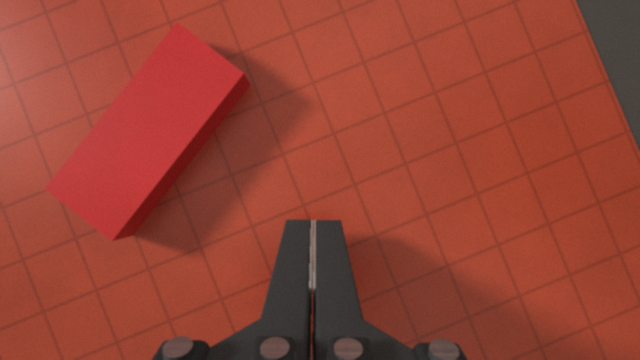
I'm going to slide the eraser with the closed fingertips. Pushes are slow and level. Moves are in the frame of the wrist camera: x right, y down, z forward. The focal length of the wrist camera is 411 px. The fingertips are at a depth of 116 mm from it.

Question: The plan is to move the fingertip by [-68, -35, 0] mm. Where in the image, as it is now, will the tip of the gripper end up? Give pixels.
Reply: [70, 129]

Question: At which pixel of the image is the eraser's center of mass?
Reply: [153, 133]

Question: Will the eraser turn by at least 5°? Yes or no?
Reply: Yes

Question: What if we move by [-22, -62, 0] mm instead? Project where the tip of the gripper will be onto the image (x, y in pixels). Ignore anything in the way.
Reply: [234, 36]
